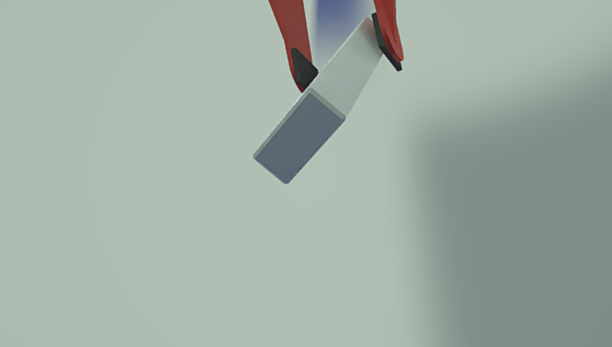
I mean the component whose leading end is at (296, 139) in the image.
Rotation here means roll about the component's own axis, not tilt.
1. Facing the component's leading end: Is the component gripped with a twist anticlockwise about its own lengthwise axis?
Yes
